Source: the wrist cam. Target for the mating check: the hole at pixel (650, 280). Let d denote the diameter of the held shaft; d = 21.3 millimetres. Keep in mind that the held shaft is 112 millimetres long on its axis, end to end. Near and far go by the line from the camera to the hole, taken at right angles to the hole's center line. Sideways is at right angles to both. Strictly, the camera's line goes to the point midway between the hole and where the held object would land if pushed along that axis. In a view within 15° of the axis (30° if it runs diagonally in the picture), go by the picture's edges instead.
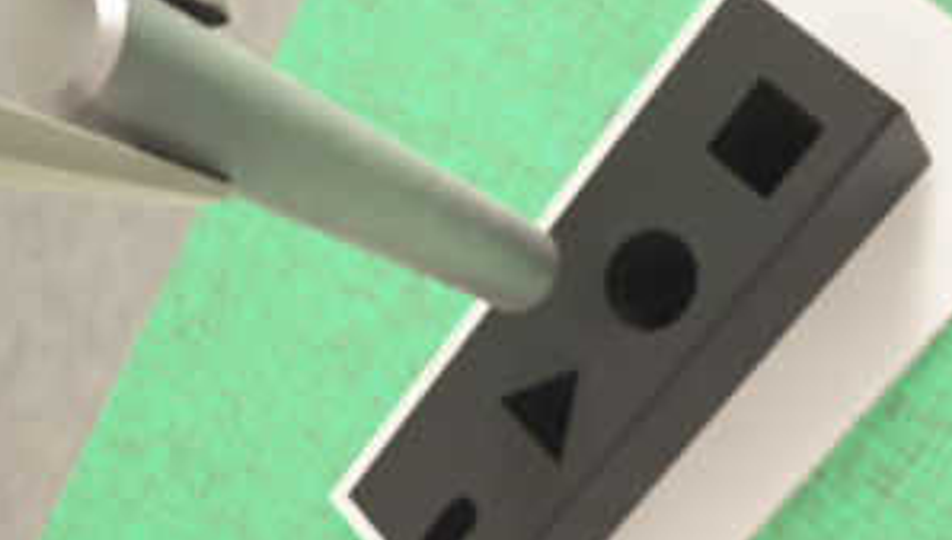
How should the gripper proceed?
Swing the held shaft's back end 4° toward the bottom of the picture, pivoting on its tip. Move the held shaft 9 mm toward the top of the picture and 22 mm to the near side. Then guide it straight in.
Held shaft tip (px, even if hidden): (523, 269)
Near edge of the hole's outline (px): (693, 297)
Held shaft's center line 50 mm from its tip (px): (377, 196)
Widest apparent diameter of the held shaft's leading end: 74 px
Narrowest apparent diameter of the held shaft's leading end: 60 px
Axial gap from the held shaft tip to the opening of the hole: 19 mm
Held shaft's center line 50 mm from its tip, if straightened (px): (376, 215)
